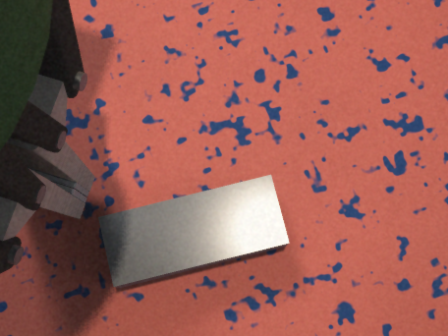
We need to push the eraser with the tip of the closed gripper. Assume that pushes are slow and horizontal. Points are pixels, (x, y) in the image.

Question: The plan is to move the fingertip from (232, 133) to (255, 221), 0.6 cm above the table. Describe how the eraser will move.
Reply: It slides, and turns clockwise by about 35° (seen from above).
